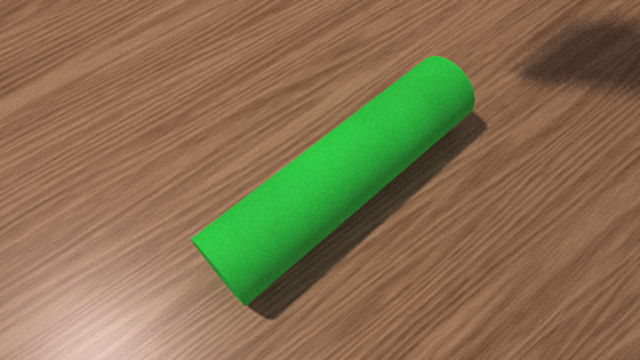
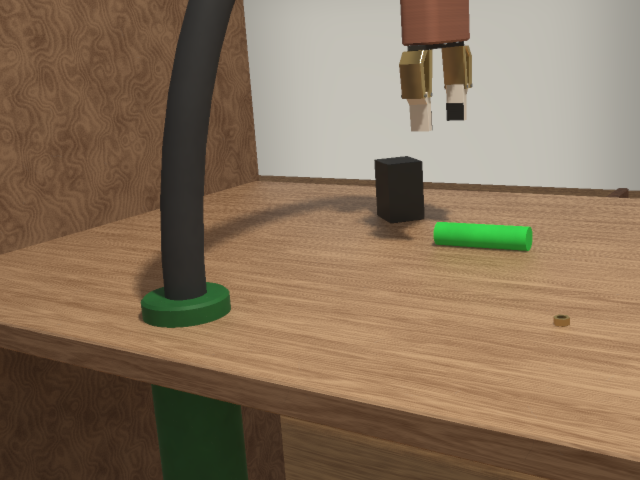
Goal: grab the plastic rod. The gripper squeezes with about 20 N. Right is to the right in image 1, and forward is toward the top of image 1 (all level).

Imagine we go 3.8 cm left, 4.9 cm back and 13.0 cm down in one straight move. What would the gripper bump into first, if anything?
Nothing
